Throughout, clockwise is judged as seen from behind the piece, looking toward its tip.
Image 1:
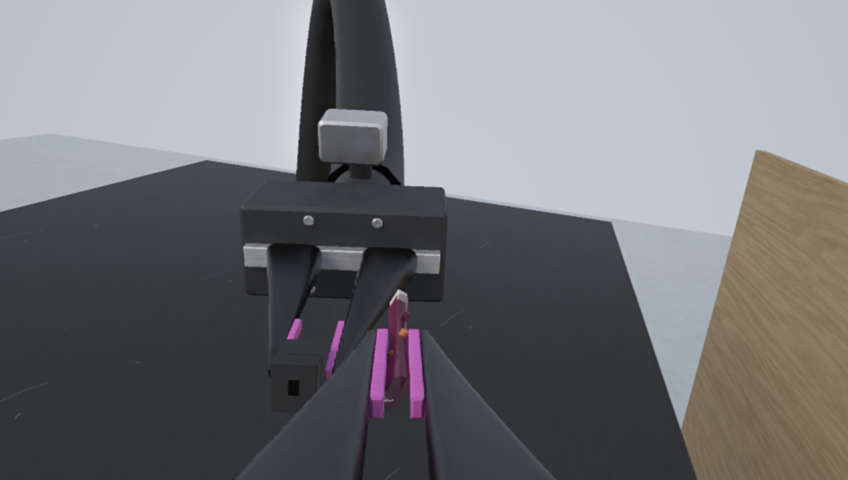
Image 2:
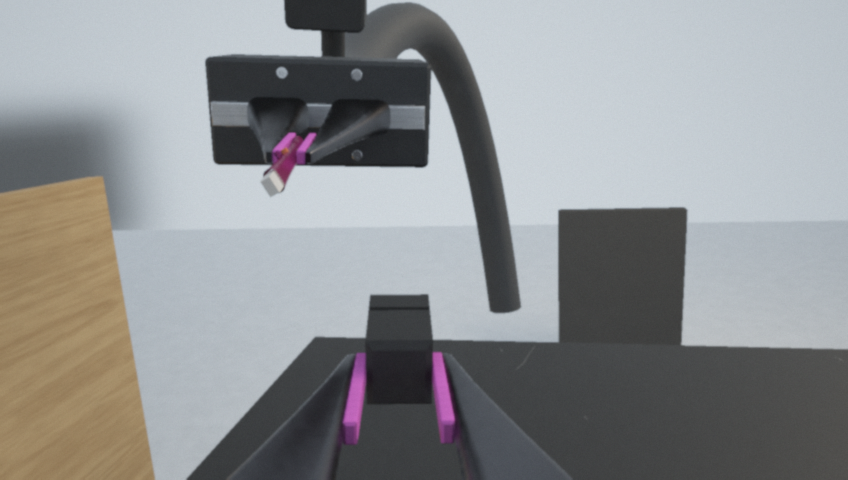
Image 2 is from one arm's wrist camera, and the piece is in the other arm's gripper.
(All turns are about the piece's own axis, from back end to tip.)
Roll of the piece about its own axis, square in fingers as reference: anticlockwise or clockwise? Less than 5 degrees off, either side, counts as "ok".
Clockwise
